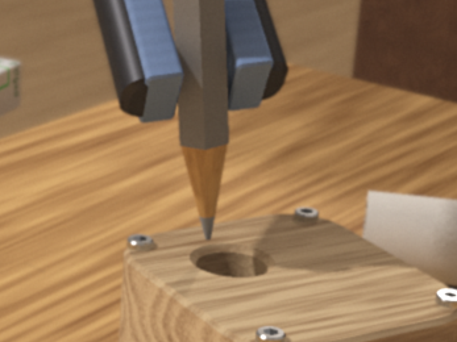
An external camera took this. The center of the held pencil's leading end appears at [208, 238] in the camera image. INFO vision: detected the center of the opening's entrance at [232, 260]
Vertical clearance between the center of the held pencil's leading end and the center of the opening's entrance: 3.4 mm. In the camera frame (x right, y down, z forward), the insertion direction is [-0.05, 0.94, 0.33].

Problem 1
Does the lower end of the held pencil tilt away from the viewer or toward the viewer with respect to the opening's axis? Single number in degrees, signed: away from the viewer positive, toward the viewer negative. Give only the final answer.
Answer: 3
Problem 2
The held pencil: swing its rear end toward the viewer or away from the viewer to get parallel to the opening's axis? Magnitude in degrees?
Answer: Away, 3°
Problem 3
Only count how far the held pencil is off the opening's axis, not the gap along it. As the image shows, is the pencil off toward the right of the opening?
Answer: No
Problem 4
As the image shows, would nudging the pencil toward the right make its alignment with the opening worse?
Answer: No
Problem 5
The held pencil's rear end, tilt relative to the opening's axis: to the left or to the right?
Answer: Left
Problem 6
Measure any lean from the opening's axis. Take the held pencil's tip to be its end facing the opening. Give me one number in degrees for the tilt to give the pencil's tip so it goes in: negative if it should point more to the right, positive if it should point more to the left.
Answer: +6°
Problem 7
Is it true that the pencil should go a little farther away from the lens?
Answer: No
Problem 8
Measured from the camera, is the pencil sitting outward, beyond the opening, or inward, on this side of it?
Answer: Outward
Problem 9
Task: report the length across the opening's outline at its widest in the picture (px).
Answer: 73 px
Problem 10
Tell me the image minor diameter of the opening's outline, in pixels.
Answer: 28 px
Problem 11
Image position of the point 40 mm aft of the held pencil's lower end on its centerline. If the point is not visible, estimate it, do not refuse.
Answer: [200, 43]
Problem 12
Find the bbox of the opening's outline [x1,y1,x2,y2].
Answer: [196, 246, 268, 274]
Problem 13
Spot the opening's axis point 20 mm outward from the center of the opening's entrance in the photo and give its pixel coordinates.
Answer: [240, 163]
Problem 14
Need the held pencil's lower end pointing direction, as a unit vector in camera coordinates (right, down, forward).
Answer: [0.06, 0.92, 0.38]
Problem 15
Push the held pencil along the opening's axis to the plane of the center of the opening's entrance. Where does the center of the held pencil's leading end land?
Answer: [206, 254]
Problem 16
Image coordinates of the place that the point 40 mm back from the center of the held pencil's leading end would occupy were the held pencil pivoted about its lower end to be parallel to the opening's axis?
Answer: [223, 40]
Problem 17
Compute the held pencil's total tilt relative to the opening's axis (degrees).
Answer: 7°
